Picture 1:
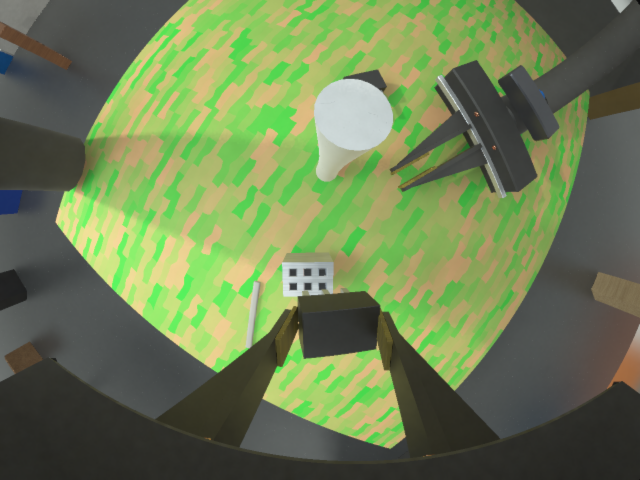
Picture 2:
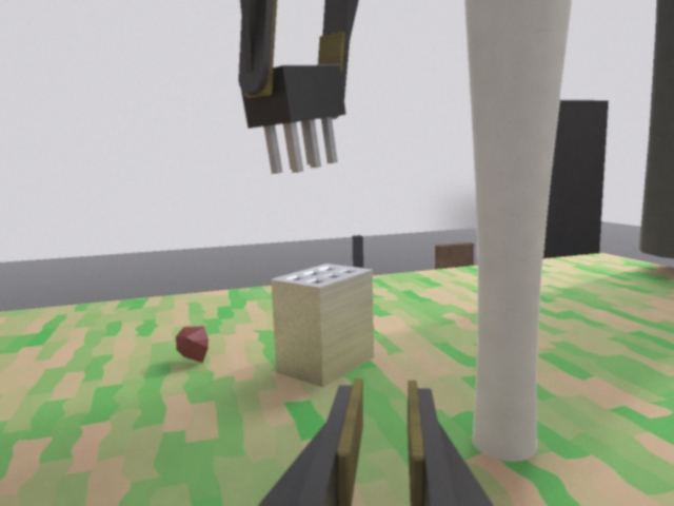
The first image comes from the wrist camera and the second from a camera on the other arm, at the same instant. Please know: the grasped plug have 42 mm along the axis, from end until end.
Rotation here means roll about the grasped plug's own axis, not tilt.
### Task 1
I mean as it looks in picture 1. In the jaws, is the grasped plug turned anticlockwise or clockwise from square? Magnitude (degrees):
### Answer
0 degrees
